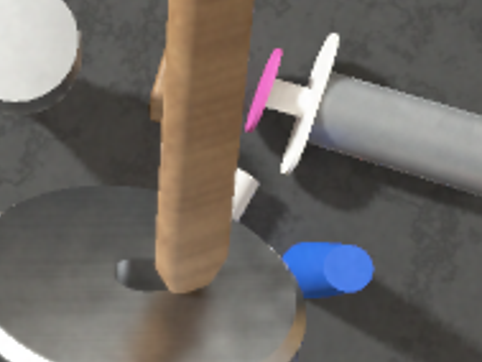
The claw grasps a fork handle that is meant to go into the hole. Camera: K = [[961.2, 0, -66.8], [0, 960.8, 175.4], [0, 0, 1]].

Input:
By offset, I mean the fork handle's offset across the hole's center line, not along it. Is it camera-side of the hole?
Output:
Yes.
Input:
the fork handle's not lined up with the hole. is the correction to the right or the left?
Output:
to the left
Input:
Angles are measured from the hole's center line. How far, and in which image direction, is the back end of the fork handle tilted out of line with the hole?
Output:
5° to the left
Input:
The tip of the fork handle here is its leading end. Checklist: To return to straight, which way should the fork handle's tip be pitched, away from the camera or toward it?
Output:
The tip should be pitched 2° toward the camera.
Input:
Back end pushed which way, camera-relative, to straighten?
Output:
Away from the camera.
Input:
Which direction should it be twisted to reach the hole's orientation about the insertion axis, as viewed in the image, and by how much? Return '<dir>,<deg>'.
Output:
clockwise,20
